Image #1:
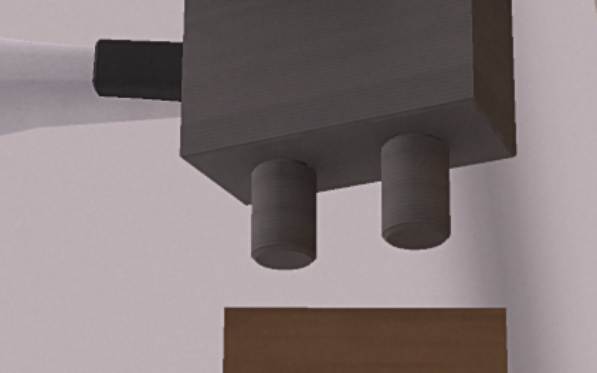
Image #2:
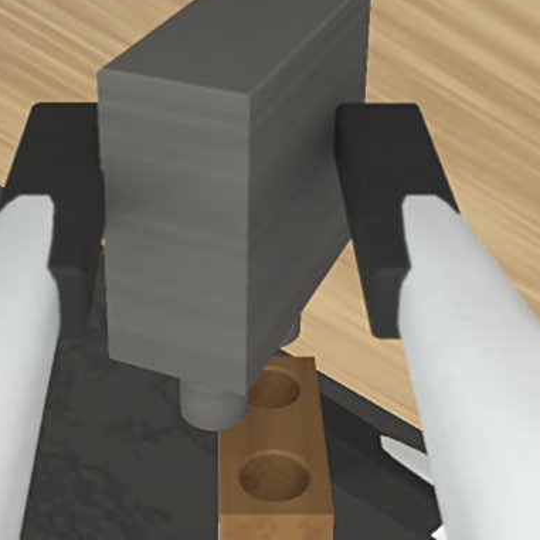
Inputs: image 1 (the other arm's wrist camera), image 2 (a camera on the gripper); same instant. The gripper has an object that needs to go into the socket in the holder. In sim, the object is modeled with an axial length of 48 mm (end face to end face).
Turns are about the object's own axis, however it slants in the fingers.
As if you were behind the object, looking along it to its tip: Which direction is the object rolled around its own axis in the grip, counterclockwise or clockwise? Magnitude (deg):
24° clockwise

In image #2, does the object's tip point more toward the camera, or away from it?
Away

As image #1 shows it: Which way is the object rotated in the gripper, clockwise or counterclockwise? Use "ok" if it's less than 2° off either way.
Counterclockwise

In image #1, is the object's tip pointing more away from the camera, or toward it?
Toward

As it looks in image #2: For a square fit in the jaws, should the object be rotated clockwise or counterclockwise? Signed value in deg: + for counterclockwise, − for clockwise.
24

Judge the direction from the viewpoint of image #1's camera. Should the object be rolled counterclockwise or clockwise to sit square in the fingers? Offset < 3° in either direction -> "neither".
Clockwise
